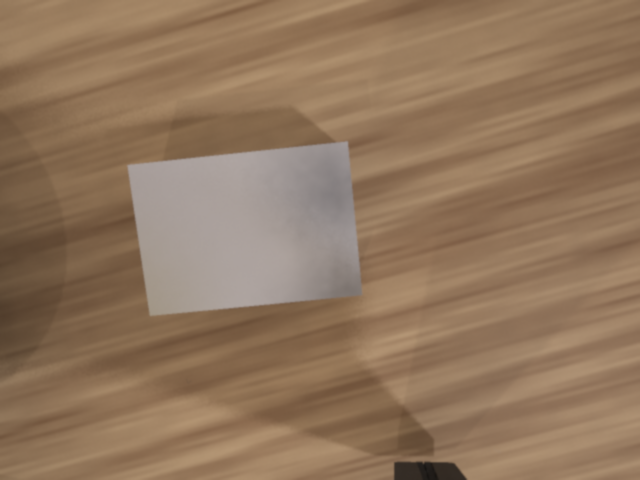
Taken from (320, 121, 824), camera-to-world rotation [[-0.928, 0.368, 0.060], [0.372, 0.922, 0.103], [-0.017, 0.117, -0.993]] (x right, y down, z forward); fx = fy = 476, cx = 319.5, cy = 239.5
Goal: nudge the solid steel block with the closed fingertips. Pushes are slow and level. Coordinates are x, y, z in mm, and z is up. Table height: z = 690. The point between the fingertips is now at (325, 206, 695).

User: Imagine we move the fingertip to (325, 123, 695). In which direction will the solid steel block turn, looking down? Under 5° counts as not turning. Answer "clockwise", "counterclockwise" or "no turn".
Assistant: counterclockwise

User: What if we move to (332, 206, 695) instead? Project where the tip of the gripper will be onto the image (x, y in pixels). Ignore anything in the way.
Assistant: (399, 476)

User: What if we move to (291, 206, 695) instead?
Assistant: (534, 427)
